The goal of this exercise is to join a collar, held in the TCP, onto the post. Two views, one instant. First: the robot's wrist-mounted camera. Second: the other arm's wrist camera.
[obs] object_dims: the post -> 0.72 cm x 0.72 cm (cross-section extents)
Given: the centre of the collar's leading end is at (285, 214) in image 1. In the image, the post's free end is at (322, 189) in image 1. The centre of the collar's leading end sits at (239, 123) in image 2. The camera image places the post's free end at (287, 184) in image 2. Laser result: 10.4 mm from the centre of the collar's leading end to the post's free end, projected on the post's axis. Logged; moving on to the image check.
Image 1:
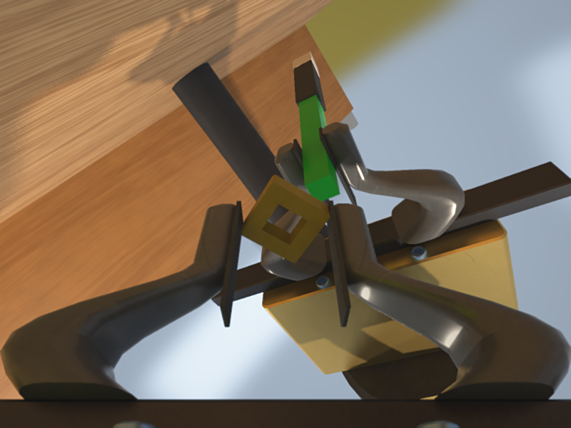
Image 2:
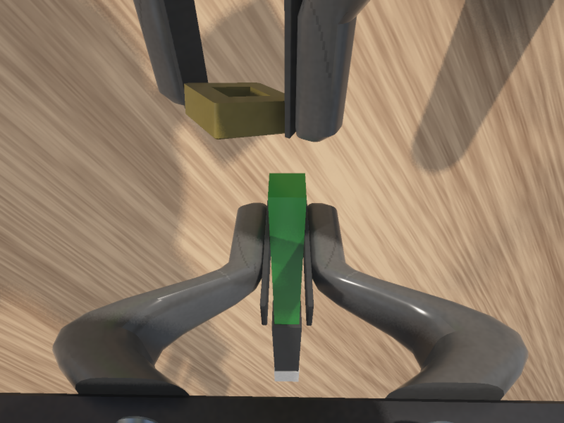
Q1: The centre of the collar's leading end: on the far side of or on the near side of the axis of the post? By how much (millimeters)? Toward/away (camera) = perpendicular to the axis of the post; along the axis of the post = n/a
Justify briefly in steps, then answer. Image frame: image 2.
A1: Image 2: leading end at (239, 123), post at (287, 184)
Image 1: leading end at (285, 214), post at (322, 189)
Let g be the gap along the axis, d the offset away from image 2's camera, and s the offset to the right in image 2
s ≈ -8.3 mm
In image 2 it looks 11.1 mm out along the axis: 0.76 g + 0.65 d + 0.06 s = 11.1
In image 1 it looks 4.7 mm out along the axis: 0.62 g - 0.73 d - 0.29 s = 4.7
Solving: g = 10.4 mm, d = 5.7 mm
Final answer: 5.7 mm to the far side
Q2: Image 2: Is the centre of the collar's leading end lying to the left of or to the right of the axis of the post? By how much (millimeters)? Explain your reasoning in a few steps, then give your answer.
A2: Leading end at (239, 123), post at (287, 184)
Gap along the axis ≈ 10.4 mm
Pushed straight on, it lands at (244, 168)
Its miss has a component of 41.7 px left
Scale that way ≈ 5.03 px/mm
Offset = 41.7 / 5.03 = 8.3 mm
Final answer: 8.3 mm left
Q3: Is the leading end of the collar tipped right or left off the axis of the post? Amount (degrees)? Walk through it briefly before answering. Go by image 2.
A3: Leading end at (239, 123)
10 mm back along its center line: (241, 64)
If it were straight, that would be at (233, 68)
The difference has a component of 7.4 px right
At about 6.11 px/mm, that's 7.4 / 6.11 = 1.2 mm
Its rear end leans asin(1.2 / 10) = 7° that way, so its leading end points left
Final answer: 7° left
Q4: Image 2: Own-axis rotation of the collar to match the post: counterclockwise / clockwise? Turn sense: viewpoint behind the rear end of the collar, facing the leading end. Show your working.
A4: Across its leading end, its midline runs from (198, 126) to (275, 120)
Matched to the post, that would run from (196, 119) to (281, 127)
So it's rolled about 31° counterclockwise
Final answer: clockwise
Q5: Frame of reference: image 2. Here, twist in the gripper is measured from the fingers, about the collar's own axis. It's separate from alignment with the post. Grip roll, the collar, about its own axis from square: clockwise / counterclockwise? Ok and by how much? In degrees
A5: 32° clockwise
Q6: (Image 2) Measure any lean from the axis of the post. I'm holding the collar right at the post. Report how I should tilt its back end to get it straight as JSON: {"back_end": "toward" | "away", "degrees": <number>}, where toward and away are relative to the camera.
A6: {"back_end": "toward", "degrees": 15}
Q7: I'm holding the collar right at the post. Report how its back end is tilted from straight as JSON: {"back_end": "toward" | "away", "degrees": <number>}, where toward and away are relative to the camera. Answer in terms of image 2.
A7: {"back_end": "away", "degrees": 15}
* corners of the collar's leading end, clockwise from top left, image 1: (274, 173), (329, 205), (295, 251), (242, 223)
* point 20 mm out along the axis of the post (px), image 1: (330, 244)
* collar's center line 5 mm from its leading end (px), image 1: (284, 223)
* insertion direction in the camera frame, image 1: [0.00, -0.67, 0.74]
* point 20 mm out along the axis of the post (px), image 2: (287, 83)
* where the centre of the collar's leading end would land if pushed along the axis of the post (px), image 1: (285, 188)
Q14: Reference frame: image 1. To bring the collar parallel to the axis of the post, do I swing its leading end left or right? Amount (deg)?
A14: 0°
